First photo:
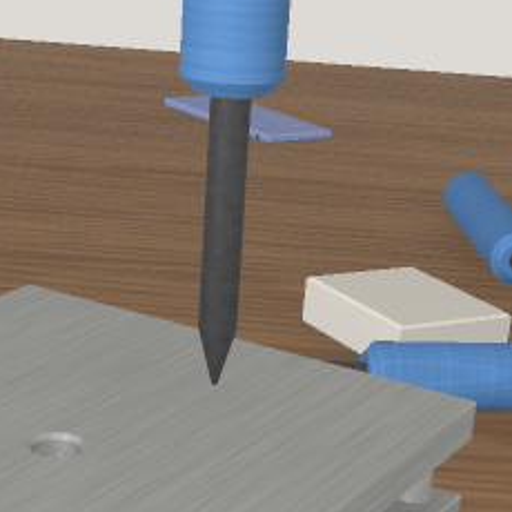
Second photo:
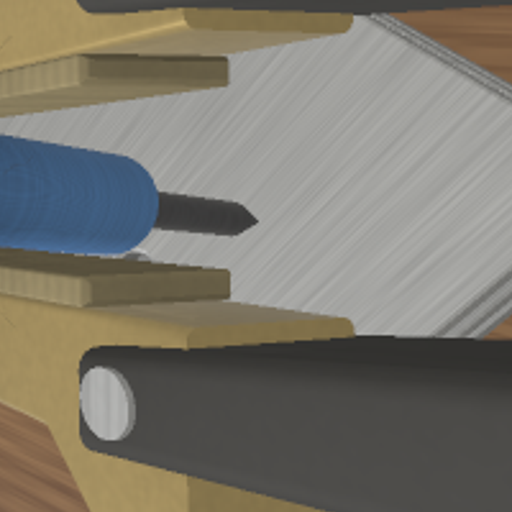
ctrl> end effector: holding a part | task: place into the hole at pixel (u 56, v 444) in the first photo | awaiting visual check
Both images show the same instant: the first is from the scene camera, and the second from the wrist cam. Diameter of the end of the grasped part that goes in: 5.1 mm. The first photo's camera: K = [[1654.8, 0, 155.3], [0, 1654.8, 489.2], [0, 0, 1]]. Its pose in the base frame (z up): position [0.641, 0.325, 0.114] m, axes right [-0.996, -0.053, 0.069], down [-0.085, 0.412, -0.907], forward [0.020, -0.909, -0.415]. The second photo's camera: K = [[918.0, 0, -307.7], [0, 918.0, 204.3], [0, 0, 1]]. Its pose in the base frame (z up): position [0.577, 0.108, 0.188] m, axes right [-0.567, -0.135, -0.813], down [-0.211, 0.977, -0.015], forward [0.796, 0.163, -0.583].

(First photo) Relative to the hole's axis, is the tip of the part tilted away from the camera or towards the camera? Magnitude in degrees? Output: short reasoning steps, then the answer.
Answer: If it were straight, the part would be seen about 69° from end-on
It's seen about 72° from end-on
Its rear end leans 72 - 69 = 3° away from the camera, so its tip points towards the camera
Answer: towards, 3 degrees

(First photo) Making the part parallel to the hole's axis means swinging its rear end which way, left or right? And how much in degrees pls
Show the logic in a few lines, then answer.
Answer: Tip at (214, 383)
30 mm back along its center line: (227, 154)
If it were straight, that would be at (234, 156)
The difference has a component of 6.6 px left
At about 8.08 px/mm, that's 6.6 / 8.08 = 0.8 mm
Its rear end leans asin(0.8 / 30) = 2° that way, so its tip points right
Answer: right, 2 degrees

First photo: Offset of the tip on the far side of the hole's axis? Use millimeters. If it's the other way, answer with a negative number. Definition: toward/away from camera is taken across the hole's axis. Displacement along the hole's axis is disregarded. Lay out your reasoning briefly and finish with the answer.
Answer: The first photo: tip at (214, 383), hole at (56, 444)
The second photo: tip at (255, 221), hole at (134, 270)
Let g be the gap along the axis, d the offset away from the first photo's camera, and s the offset to the right in the first photo
s ≈ 19.6 mm
In the first photo it looks 8.9 mm out along the axis: 0.92 g + 0.39 d - 0.02 s = 8.9
In the second photo it looks -6.4 mm across the axis (down is positive): -0.96 d + 0.28 s = -6.4
Solving: g = 4.9 mm, d = 12.4 mm
Answer: 12.4

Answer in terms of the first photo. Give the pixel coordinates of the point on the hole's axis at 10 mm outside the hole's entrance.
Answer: (59, 369)

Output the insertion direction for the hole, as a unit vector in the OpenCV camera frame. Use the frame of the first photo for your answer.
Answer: [-0.07, 0.91, 0.42]

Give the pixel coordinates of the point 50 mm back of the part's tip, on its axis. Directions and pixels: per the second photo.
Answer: (59, 199)

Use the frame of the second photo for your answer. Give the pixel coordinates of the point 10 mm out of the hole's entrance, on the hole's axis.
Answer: (102, 272)

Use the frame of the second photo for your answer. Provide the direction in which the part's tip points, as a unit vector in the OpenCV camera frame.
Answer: [0.82, 0.07, 0.57]

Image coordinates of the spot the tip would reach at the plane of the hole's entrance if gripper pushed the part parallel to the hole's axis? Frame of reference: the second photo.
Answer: (269, 221)

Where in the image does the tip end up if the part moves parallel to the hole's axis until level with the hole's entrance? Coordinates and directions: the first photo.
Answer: (211, 418)

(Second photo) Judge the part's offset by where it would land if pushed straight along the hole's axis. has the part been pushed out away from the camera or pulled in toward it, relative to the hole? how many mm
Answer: pulled in toward the camera, 22.0 mm

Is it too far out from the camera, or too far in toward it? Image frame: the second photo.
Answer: Too far in toward the camera, 22.0 mm.
